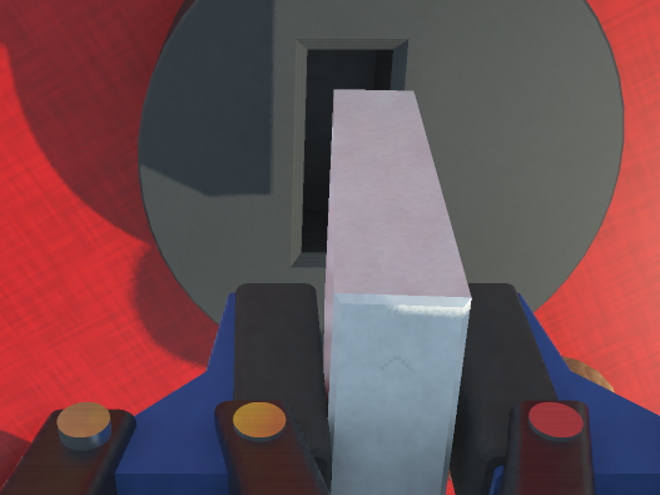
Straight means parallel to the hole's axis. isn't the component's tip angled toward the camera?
no
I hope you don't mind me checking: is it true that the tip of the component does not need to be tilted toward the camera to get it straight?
No
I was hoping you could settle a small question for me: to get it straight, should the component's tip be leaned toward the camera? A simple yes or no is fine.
Yes
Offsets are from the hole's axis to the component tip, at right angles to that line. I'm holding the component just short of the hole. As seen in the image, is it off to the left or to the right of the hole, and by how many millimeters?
To the right, 1.5 mm
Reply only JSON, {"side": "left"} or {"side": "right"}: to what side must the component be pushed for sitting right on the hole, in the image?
{"side": "left"}
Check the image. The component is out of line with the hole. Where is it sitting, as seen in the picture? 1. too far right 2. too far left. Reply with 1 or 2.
1
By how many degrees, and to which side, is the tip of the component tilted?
4.1° to the right
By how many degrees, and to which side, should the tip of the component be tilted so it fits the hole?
4.1° to the left
